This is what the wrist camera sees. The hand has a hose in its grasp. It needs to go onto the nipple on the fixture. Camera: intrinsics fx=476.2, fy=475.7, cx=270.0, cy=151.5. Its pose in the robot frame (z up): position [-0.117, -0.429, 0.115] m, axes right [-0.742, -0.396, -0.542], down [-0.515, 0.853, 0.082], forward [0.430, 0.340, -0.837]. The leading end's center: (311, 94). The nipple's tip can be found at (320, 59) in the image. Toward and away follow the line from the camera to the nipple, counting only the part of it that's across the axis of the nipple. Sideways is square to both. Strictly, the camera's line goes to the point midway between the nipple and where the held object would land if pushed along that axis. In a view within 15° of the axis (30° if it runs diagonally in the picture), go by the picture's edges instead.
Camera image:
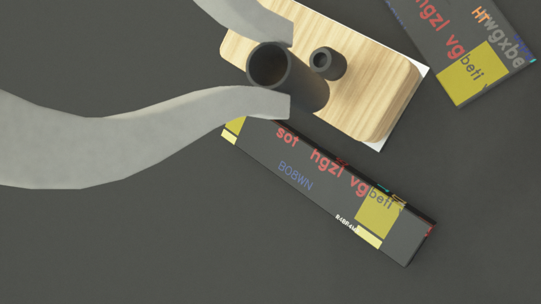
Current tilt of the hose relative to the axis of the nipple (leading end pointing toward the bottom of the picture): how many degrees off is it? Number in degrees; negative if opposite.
6
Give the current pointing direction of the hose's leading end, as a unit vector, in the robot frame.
[0.07, 0.24, -0.97]
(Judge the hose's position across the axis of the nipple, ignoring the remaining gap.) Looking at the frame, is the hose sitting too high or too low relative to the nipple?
Too low
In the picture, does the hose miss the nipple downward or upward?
It misses downward in the picture.
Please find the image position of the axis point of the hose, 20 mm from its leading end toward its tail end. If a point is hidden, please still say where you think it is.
(294, 82)
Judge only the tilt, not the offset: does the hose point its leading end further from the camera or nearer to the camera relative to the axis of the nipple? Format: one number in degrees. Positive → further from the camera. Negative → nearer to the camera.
5
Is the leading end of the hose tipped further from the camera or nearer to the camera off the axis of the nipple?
Further
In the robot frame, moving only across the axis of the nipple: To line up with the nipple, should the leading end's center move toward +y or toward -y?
-y
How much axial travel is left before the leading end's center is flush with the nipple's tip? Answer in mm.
6.8 mm
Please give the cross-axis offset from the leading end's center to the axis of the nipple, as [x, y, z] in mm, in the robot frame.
[7.0, -12.6, -1.7]
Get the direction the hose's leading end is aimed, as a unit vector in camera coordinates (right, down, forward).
[0.38, 0.09, 0.92]
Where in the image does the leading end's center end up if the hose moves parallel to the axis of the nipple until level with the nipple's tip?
(318, 96)
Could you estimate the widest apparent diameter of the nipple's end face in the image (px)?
25 px
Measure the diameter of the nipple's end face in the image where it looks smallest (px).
22 px
